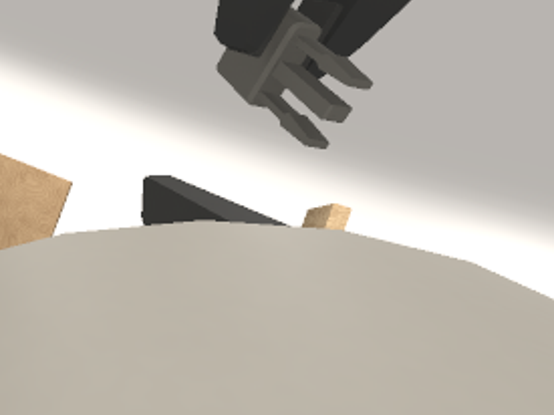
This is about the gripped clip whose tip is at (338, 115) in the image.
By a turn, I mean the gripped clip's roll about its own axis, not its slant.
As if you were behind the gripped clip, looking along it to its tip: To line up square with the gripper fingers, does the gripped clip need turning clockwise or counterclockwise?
counterclockwise

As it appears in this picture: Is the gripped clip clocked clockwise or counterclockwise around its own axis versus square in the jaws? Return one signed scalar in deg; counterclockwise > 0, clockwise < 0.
17.4

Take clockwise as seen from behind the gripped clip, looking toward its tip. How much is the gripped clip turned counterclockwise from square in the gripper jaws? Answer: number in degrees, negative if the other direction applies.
-17.4
